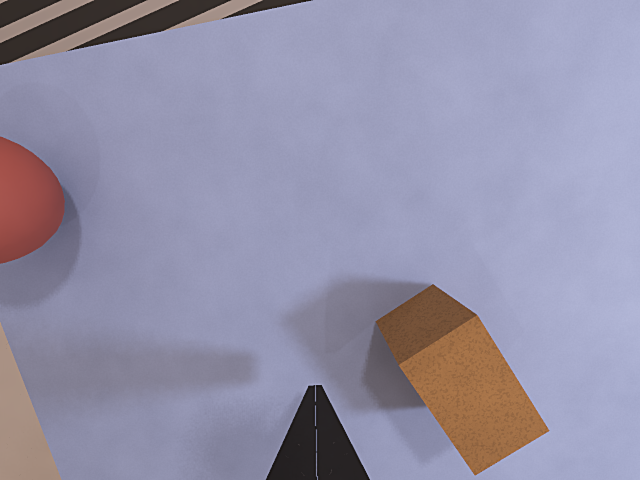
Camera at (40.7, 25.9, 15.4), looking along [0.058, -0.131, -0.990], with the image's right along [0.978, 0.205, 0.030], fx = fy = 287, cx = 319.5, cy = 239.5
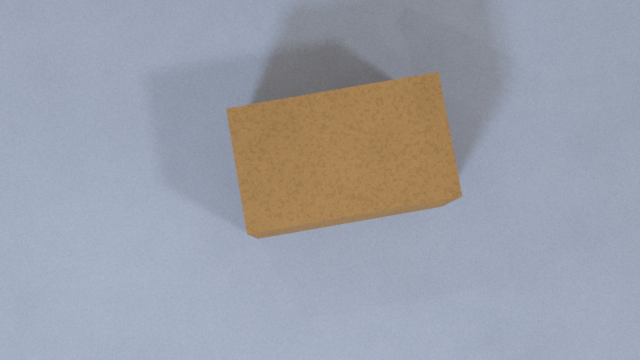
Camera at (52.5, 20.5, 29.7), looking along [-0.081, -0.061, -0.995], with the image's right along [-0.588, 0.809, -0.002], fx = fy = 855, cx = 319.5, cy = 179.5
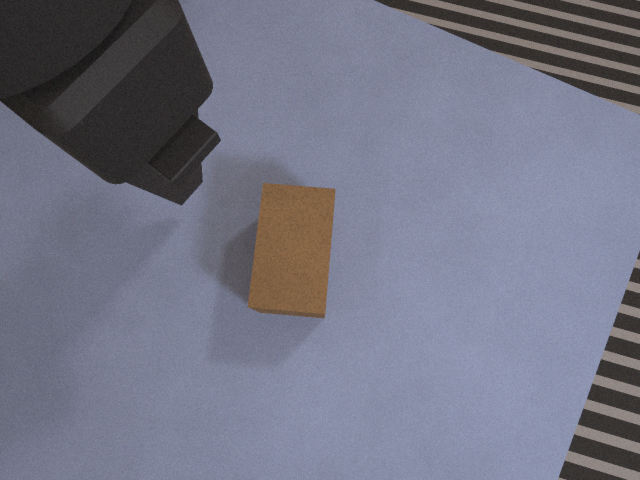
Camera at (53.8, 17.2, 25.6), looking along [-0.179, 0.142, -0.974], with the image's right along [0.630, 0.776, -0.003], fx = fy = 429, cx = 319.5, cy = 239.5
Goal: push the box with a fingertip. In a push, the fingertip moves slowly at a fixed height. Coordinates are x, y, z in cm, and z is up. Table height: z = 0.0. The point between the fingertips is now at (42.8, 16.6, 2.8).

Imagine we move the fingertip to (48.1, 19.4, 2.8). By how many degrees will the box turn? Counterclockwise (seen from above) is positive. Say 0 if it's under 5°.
-28

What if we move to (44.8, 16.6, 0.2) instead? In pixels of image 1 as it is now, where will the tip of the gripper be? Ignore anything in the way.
(348, 374)

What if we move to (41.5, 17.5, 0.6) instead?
(295, 353)

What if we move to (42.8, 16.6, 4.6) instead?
(316, 429)

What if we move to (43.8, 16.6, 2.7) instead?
(334, 401)

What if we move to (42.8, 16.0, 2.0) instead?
(312, 400)

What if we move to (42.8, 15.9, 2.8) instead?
(312, 412)
